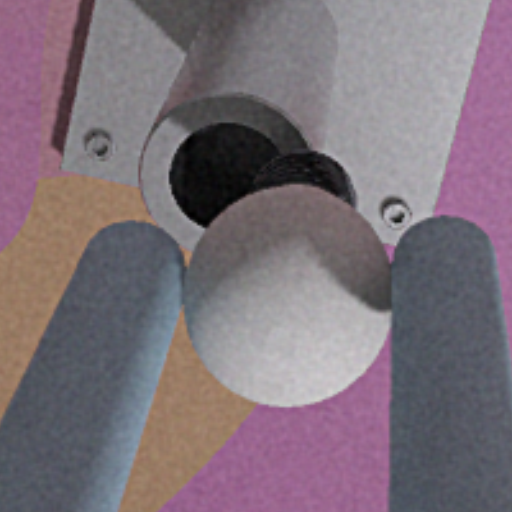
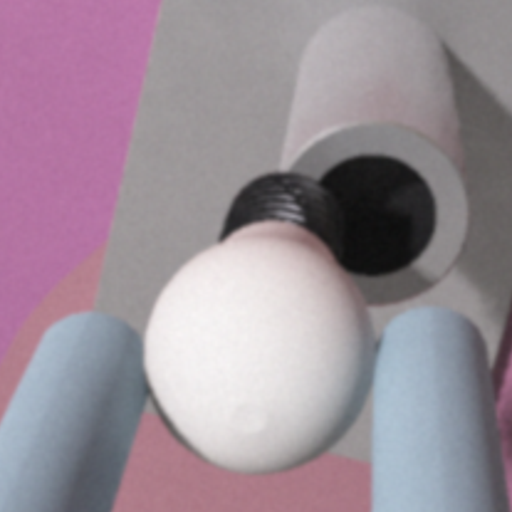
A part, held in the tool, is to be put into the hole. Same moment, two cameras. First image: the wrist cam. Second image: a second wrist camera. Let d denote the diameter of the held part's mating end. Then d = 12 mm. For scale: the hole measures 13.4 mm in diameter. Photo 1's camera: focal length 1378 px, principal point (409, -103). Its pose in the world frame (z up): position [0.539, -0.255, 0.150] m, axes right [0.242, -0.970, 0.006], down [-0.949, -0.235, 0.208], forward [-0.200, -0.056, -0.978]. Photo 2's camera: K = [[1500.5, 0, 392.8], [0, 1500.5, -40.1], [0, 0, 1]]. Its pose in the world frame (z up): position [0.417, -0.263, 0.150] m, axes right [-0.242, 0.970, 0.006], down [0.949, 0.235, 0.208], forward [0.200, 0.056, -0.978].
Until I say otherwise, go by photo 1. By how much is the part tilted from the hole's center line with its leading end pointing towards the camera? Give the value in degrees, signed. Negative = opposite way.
-4
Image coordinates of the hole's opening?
(228, 178)
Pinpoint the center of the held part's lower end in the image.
(303, 199)
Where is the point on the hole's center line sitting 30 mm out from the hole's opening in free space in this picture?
(188, 312)
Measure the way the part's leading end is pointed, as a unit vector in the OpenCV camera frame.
[-0.03, -0.14, 0.99]
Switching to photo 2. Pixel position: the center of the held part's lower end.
(285, 223)
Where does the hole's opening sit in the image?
(372, 215)
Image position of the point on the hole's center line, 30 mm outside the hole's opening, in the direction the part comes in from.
(369, 350)
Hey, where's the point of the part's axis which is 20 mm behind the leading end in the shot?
(266, 324)
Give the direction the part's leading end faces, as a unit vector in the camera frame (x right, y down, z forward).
[0.01, -0.27, 0.96]
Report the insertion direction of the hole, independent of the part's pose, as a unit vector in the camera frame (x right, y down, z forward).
[-0.01, -0.21, 0.98]
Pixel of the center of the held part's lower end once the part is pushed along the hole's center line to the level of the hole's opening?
(287, 209)
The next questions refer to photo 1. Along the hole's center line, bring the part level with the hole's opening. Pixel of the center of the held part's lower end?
(305, 184)
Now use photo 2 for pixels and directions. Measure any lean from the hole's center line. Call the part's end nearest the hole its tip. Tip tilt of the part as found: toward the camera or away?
As found, the tip is tilted 4° toward the camera.
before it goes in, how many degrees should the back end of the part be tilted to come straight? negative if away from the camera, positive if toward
+4°
